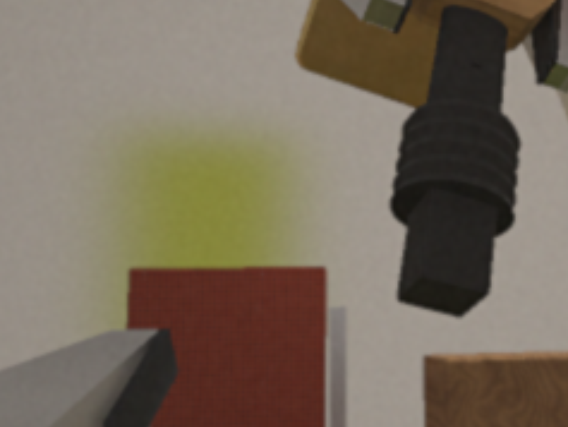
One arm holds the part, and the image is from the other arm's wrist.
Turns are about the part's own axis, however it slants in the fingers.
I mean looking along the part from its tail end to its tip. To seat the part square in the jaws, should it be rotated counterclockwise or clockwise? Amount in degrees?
0 degrees
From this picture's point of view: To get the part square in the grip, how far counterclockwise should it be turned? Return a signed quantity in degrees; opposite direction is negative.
0
